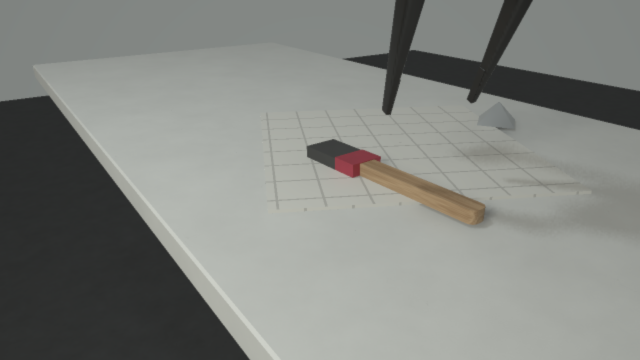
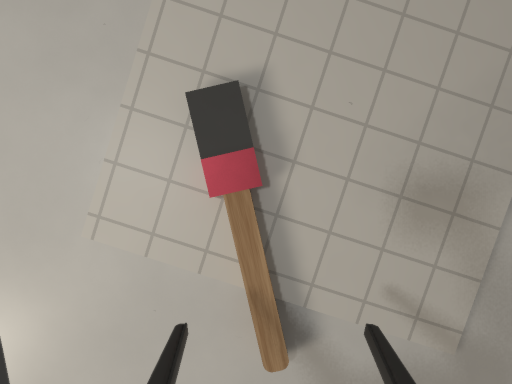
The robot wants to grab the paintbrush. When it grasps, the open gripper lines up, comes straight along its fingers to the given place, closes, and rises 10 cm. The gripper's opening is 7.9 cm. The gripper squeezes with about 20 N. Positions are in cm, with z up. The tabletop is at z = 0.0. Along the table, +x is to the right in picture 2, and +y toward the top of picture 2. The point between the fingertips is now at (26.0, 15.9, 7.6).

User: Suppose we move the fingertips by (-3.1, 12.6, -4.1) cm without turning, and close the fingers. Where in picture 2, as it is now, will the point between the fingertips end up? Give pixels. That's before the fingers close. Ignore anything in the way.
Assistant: (217, 75)

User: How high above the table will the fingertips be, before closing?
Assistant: 3.5 cm

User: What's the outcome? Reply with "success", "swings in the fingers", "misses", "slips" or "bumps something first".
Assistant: misses
